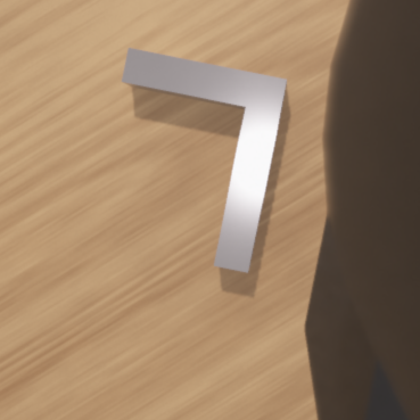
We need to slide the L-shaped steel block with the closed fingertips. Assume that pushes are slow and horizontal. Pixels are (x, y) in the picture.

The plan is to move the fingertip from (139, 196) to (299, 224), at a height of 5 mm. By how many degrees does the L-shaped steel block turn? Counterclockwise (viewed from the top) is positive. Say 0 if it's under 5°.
34
